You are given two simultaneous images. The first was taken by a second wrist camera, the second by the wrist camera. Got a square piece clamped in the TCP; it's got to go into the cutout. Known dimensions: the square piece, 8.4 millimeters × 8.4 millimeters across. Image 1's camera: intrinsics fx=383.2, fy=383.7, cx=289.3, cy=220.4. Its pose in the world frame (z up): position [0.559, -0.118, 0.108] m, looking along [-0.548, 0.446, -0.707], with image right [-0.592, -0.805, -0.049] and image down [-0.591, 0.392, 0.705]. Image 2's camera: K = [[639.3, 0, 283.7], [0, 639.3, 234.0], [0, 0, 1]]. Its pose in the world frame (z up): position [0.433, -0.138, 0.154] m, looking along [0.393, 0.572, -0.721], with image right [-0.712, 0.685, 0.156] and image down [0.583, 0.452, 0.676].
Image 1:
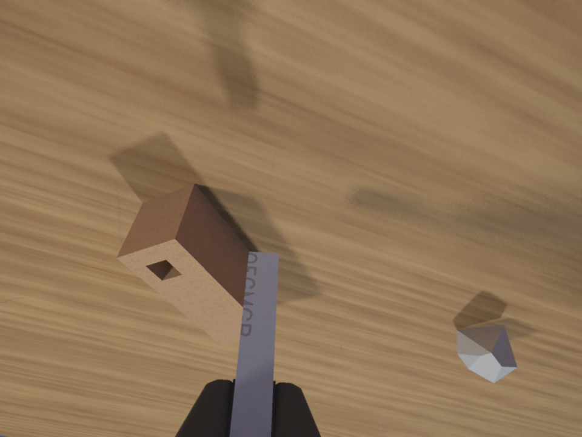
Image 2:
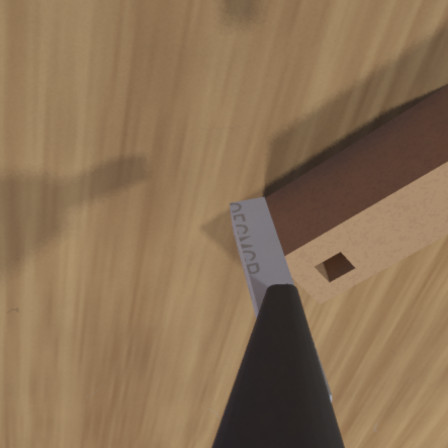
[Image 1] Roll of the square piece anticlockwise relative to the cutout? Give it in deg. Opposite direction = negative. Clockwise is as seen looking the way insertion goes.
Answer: -31
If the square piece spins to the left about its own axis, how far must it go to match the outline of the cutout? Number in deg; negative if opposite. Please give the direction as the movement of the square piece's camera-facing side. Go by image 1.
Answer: 31
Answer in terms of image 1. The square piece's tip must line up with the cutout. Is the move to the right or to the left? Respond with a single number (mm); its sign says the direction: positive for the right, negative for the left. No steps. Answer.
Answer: -29
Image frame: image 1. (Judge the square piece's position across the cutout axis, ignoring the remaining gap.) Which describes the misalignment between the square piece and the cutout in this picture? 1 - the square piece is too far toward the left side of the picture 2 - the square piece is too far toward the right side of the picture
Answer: 2
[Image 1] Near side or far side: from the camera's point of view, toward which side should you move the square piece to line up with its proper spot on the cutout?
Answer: Far side
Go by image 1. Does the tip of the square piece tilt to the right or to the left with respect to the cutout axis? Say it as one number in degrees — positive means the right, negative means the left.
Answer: -3
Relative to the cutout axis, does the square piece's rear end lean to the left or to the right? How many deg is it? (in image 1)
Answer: Right, 3°
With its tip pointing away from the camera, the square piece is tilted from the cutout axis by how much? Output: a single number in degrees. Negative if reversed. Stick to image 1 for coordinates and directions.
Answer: -4
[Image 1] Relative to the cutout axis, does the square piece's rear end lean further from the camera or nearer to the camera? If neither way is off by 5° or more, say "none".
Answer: none
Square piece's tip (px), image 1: (263, 259)
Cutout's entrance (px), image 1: (164, 270)
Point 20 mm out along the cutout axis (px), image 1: (146, 321)
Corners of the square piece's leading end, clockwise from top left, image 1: (251, 251), (276, 253), (275, 267), (250, 266)
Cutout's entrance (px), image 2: (335, 267)
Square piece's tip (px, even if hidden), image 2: (247, 212)
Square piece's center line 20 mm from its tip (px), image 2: (264, 268)
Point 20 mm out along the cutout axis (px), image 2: (350, 320)
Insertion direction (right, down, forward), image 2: [-0.16, -0.68, 0.72]
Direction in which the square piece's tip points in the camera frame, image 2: [-0.23, -0.64, 0.74]
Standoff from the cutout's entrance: 10 mm
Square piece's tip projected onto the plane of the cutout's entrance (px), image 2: (243, 185)
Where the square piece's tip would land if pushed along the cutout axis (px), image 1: (266, 233)
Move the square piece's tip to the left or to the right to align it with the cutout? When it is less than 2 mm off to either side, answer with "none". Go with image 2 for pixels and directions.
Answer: Right
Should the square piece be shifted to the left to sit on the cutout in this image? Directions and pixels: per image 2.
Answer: No
